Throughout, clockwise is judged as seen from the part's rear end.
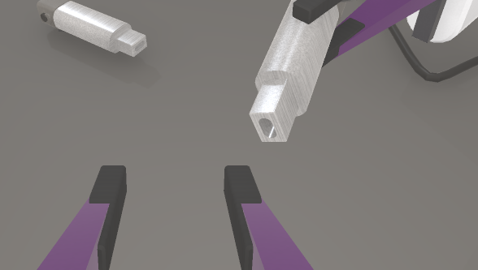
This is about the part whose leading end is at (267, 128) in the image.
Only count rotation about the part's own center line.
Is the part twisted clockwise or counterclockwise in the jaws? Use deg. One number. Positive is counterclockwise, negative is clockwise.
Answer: -20
